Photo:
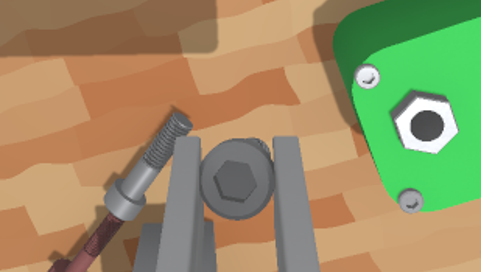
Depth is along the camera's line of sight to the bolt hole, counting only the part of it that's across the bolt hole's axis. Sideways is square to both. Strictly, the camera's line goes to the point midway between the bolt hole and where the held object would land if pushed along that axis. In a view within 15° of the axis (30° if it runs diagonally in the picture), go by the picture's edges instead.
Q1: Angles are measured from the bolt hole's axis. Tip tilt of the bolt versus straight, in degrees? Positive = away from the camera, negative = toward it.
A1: +19°
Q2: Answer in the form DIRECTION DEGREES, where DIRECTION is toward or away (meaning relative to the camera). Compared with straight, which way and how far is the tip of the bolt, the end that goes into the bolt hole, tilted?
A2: away 19
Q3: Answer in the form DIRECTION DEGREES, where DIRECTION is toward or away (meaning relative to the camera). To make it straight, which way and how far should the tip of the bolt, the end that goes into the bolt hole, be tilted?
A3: toward 19
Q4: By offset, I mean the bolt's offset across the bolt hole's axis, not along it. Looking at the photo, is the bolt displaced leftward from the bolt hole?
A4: Yes
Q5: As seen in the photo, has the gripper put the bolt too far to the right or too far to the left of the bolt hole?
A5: It has put it too far to the left.
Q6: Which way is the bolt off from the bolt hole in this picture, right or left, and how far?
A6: Left, 40 mm
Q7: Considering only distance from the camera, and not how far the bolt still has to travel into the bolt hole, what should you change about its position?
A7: Move it farther from the camera
